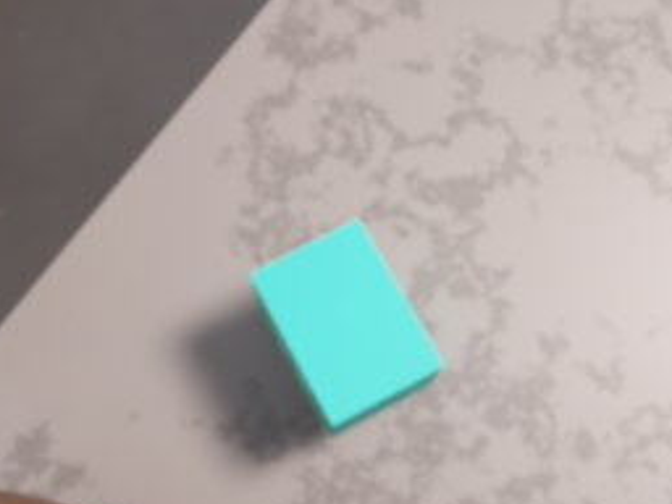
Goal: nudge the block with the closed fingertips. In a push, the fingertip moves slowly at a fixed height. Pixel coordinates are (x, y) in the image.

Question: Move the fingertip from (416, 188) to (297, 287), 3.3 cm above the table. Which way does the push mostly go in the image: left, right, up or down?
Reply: left

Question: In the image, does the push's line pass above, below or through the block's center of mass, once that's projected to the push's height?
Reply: Above it

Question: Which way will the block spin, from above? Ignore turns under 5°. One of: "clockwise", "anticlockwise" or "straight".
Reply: anticlockwise
